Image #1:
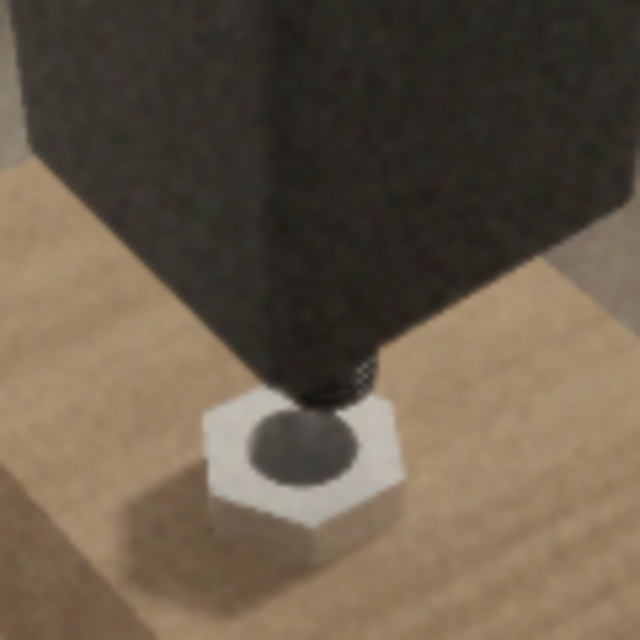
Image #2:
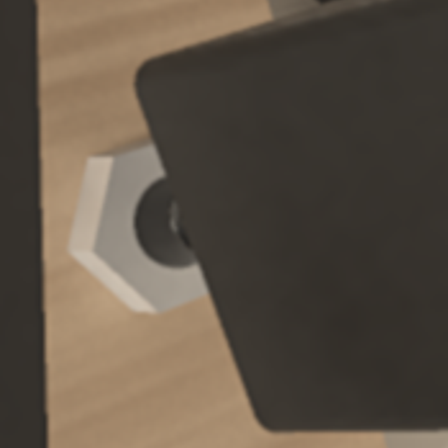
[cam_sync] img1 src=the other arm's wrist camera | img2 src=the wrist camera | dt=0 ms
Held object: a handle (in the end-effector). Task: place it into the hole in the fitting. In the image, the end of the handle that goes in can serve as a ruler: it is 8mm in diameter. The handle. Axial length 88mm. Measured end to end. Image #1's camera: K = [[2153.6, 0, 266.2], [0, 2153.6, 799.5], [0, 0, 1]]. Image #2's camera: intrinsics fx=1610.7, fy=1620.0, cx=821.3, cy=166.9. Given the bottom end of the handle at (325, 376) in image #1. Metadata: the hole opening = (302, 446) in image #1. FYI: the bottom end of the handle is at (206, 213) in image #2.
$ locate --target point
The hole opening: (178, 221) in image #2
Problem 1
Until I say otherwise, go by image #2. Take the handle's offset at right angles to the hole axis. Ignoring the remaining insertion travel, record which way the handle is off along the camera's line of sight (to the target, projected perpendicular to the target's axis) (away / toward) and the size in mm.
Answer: Toward, 2 mm

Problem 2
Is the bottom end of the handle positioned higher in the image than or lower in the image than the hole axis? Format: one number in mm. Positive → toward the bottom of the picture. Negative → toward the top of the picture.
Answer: -1

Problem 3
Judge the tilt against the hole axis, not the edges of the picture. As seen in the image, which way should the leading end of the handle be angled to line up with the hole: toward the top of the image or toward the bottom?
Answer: top

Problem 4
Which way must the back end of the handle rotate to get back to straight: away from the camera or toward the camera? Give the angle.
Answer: Toward the camera, 2°

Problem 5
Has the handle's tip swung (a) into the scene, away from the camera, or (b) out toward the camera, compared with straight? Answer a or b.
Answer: b

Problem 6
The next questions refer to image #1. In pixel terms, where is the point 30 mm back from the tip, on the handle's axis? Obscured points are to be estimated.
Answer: (328, 57)

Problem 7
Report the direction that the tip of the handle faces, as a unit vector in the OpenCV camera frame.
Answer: [0.02, 0.51, 0.86]

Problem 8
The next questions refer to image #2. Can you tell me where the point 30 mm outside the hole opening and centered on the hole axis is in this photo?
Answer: (370, 226)

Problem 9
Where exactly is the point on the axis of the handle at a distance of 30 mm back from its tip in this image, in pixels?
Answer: (420, 182)

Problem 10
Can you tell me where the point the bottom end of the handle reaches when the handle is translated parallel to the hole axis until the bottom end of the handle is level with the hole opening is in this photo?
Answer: (162, 212)

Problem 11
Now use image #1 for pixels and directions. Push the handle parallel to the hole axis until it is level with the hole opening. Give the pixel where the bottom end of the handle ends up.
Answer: (324, 449)
